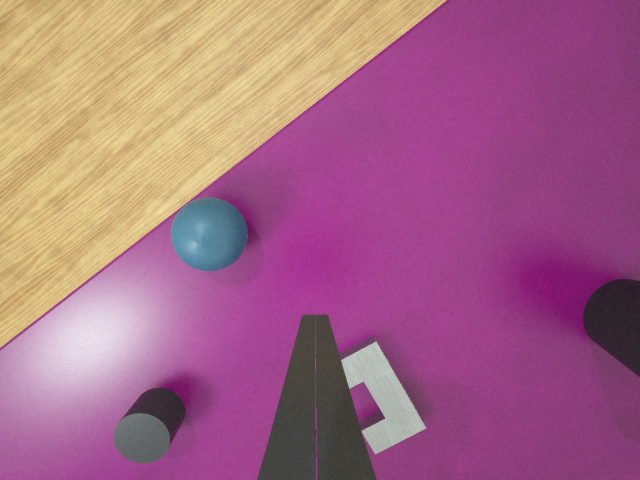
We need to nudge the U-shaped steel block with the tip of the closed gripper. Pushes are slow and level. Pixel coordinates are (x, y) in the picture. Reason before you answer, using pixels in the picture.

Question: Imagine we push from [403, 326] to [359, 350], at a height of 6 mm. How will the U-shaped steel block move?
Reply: Center of mass: [378, 393]
Looking along the push, its line passes 34 mm right of the center of mass.
Pushing on the right turns it counterclockwise.
Answer: It slides, and turns counterclockwise by about 20° (seen from above).
